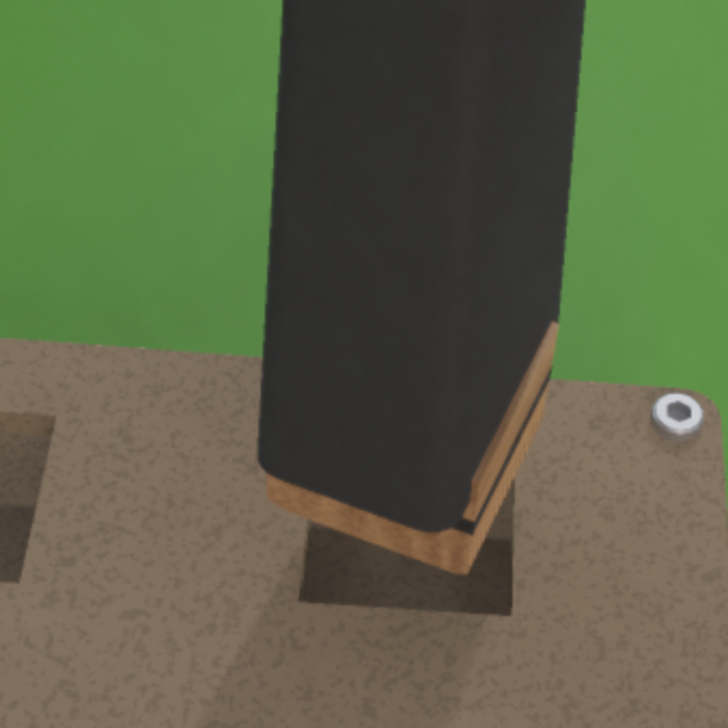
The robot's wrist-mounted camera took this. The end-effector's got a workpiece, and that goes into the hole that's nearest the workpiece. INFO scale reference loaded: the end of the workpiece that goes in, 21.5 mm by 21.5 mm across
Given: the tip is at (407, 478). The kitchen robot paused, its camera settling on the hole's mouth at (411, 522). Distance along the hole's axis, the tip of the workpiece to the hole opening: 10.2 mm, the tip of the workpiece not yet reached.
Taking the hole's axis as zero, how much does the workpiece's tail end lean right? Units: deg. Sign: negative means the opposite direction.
0

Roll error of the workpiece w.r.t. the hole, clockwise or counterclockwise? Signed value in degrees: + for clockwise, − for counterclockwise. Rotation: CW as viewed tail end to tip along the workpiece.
20

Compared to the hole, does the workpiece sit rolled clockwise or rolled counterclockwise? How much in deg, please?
Clockwise, 20 degrees

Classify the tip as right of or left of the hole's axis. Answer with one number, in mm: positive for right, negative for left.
-1

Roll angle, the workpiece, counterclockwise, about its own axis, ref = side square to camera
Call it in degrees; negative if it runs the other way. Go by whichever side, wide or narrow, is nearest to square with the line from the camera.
-20

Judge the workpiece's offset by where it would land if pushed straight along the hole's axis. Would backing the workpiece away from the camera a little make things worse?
No

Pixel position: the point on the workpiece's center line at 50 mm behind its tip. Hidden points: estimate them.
(434, 88)

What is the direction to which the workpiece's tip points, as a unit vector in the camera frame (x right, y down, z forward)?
[-0.08, 0.55, 0.83]

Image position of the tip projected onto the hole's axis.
(415, 465)

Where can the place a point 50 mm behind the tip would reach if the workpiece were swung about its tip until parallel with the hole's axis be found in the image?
(433, 92)

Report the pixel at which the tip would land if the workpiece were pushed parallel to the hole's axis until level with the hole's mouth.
(403, 534)
